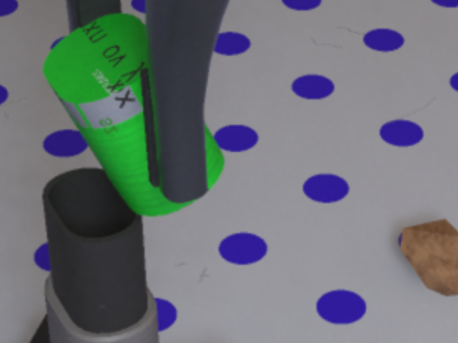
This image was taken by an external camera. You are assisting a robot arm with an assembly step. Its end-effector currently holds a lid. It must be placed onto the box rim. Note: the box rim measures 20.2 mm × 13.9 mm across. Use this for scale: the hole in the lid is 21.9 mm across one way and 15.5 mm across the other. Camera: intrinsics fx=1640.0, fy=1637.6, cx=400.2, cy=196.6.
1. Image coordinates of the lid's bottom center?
(168, 170)
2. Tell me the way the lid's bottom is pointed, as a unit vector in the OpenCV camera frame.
[0.34, 0.71, 0.62]
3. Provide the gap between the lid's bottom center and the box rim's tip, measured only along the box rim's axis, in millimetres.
4.2
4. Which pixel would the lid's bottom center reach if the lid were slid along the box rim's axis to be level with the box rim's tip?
(169, 189)
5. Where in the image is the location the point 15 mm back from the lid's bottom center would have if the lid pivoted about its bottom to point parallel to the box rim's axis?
(164, 99)
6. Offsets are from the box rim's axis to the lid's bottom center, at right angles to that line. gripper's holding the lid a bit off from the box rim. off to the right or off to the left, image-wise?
to the right
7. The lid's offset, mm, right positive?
13.2 mm
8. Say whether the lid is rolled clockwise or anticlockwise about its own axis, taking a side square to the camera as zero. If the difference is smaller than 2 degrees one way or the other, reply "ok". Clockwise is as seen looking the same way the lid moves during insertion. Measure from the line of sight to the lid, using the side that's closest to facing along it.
anticlockwise
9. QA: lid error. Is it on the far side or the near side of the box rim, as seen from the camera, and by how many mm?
Far side, 2.6 mm
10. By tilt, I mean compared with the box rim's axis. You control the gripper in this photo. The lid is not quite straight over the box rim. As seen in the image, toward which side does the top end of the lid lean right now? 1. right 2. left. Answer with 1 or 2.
2
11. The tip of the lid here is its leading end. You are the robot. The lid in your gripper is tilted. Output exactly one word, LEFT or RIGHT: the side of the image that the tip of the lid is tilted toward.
RIGHT
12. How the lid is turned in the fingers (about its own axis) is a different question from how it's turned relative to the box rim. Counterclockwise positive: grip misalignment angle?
+1.8°
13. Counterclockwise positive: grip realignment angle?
-1.8°
